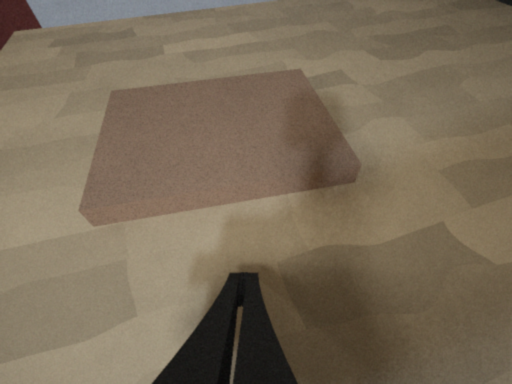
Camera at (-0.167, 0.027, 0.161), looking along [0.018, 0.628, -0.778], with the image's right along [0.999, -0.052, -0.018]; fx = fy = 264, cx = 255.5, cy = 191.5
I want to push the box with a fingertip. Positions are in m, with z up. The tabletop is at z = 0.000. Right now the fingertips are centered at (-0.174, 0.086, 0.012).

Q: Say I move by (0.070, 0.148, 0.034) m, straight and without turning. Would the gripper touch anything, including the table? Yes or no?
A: No
